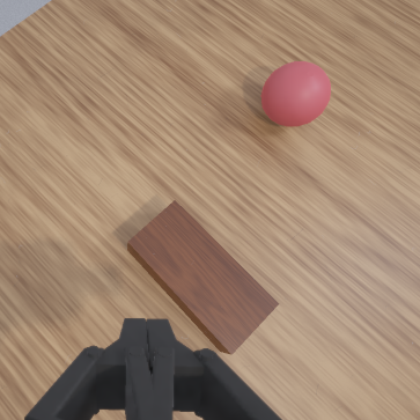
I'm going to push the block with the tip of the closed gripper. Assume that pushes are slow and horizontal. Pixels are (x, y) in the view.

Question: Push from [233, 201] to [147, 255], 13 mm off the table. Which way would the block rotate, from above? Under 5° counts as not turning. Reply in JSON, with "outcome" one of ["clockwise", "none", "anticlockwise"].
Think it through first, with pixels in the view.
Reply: In the view, it goes mostly left.
The center of mass is at [197, 274].
The push's line passes above the center of mass.
Pushing left, above the center of mass, turns it counterclockwise.
Answer: {"outcome": "anticlockwise"}
